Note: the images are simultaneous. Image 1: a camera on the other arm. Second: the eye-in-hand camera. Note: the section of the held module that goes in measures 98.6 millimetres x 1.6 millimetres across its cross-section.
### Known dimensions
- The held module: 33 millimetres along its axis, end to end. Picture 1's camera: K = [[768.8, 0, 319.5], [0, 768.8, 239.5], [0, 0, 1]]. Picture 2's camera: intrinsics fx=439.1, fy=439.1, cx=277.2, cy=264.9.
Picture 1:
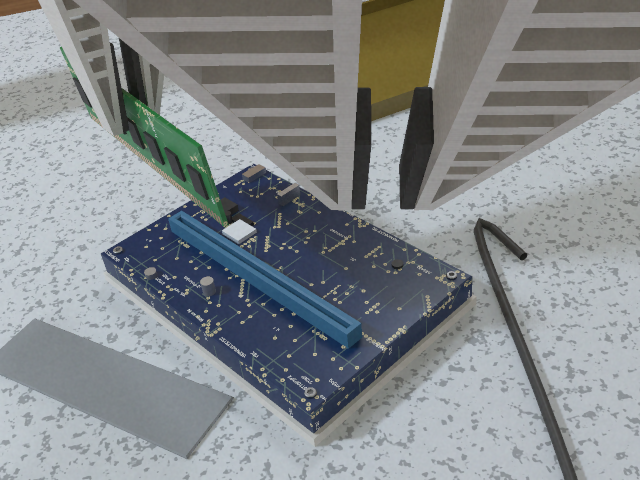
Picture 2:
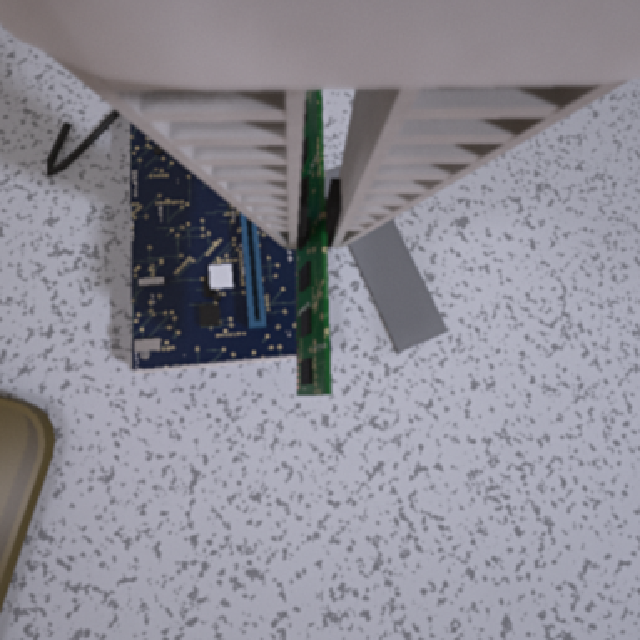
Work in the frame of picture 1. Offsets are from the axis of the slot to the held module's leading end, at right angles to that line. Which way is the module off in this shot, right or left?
It's off to the left.
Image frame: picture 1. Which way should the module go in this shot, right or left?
It should go right.
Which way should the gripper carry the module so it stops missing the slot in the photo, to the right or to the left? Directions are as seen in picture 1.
It should carry it to the right.
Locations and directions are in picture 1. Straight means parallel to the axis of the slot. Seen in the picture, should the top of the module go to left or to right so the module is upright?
right
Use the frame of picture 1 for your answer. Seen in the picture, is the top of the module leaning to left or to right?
left
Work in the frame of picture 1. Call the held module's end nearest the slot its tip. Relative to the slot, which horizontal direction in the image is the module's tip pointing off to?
Right
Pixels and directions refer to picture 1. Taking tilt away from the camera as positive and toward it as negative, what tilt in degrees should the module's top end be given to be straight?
+3.6°
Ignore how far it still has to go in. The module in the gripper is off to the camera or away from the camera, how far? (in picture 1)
Away from the camera, 20.4 mm.
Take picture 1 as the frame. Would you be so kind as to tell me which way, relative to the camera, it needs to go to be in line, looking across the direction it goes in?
Toward the camera
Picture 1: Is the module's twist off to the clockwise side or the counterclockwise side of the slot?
clockwise
